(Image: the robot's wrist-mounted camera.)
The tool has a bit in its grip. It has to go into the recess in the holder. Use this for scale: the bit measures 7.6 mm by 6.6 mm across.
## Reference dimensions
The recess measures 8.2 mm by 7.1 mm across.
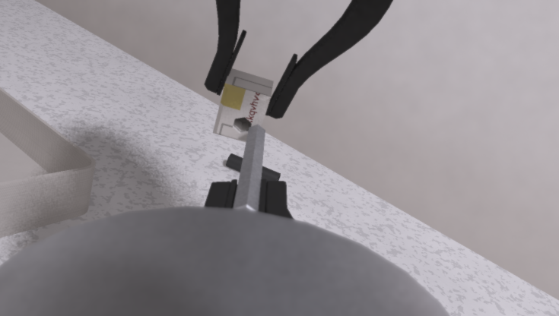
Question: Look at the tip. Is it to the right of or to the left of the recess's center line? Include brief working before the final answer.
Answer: Tip at (256, 132), recess at (242, 125)
Gap along the axis ≈ 3.1 mm
Pushed straight in, it lands at (257, 128)
Its miss has a component of 15.4 px right
Scale that way ≈ 2.5 px/mm
Offset = 15.4 / 2.5 = 6.2 mm
Answer: Right
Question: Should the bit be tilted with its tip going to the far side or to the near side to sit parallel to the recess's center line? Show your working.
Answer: Tip at (256, 132)
50 mm back along its center line: (249, 184)
If it were straight, that would be at (239, 215)
The difference has a component of 29.2 px to the near side
At about 2.51 px/mm, that's 29.2 / 2.51 = 11.6 mm
Its tail end leans asin(11.6 / 50) = 13° that way, so its tip points to the far side
Answer: Near side
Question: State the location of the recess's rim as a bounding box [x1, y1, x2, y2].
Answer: [232, 117, 251, 133]
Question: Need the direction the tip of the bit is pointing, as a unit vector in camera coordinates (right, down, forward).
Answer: [-0.02, -0.40, 0.92]
